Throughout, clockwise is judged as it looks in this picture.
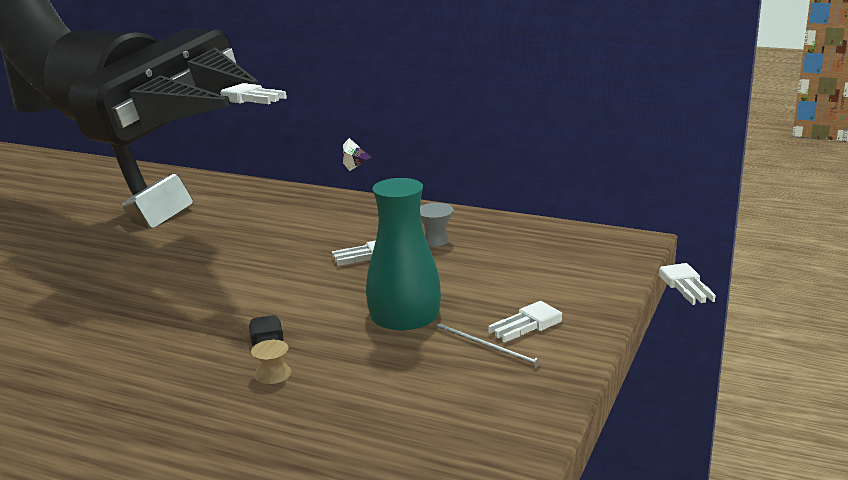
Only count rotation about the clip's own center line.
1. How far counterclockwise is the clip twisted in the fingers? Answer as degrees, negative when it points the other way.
-10
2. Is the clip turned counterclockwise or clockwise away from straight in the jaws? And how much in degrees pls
10° clockwise
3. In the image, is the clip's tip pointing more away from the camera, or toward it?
toward
